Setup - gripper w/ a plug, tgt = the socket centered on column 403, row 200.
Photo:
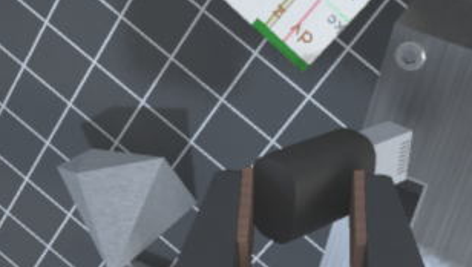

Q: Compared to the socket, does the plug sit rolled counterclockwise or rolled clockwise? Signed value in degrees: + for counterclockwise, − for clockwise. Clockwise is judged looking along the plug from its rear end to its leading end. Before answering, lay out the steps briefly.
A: Across its leading end, its midline runs from [394, 173] to [400, 125]
Matched to the socket, that would run from [390, 171] to [405, 127]
So it's rolled about 12° counterclockwise
So: 12
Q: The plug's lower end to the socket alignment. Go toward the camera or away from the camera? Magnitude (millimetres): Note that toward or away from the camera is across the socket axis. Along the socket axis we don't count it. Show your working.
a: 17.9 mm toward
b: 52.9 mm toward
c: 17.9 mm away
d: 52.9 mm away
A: Leading end at [397, 149], socket at [403, 200]
Gap along the axis ≈ 10.5 mm
Pushed straight in, it lands at [408, 130]
Its miss has a component of 65.5 px toward the camera
Scale that way ≈ 3.66 px/mm
Offset = 65.5 / 3.66 = 17.9 mm
So: c
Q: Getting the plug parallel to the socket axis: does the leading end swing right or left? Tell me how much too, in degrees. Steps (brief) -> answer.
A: Leading end at [397, 149]
30 mm back along its center line: [302, 188]
If it were straight, that would be at [361, 219]
The difference has a component of 67.4 px left
At about 5.27 px/mm, that's 67.4 / 5.27 = 12.8 mm
Its rear end leans asin(12.8 / 30) = 25° that way, so its leading end points right
So: Left, 25°
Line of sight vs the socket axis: 33°
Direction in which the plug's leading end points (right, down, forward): [0.70, -0.21, 0.68]
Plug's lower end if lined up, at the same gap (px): [392, 222]
